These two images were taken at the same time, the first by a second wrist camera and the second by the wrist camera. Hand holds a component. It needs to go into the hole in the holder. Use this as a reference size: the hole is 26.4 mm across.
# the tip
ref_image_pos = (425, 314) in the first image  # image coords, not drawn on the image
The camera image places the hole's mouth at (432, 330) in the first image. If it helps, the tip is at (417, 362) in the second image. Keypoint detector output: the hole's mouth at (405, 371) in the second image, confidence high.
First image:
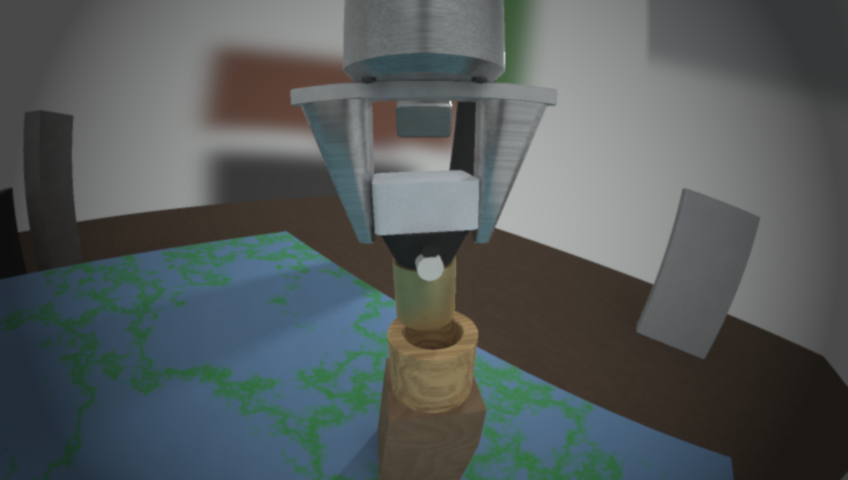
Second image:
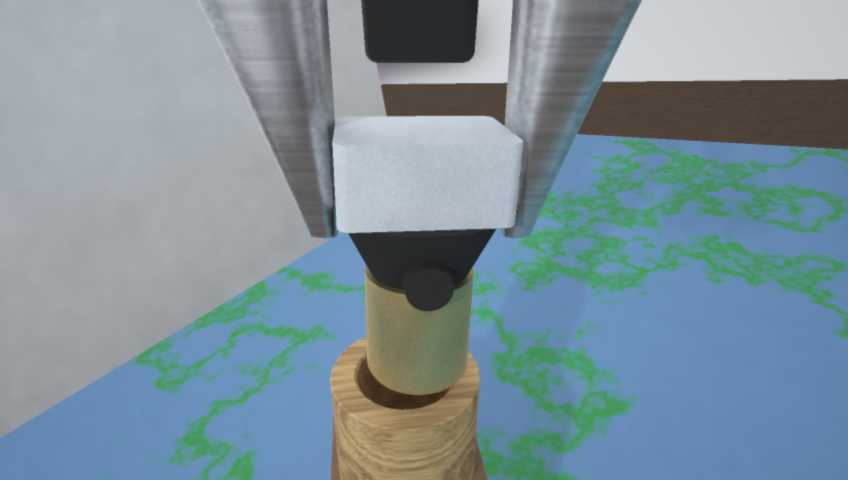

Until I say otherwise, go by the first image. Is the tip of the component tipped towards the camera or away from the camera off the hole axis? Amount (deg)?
Away, 2.0°
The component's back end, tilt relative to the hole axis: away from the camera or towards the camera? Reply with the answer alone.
Towards
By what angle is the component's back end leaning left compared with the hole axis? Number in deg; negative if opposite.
1.1
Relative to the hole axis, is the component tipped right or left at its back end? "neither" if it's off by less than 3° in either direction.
neither
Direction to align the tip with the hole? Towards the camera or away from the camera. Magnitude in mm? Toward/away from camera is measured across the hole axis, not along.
Towards, 4 mm
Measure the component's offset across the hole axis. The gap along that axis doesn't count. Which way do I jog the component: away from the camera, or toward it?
toward
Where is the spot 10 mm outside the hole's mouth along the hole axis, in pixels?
(433, 311)
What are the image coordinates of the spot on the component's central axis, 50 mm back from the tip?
(423, 204)
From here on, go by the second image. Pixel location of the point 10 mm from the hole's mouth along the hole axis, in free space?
(405, 341)
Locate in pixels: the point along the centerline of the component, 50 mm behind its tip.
(421, 177)
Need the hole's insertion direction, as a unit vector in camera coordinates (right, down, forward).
[0.00, 0.90, 0.43]
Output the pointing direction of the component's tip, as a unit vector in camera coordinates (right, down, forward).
[-0.02, 0.92, 0.40]
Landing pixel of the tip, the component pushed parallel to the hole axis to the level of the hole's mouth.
(417, 381)
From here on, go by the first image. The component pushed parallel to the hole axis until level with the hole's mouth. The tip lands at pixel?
(425, 325)
